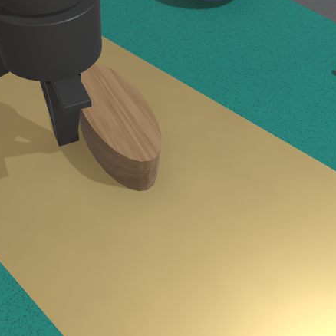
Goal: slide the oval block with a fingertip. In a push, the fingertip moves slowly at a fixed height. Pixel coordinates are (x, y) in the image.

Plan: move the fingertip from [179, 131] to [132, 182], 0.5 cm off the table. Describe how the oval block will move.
It slides, and turns clockwise by about 35° (seen from above).
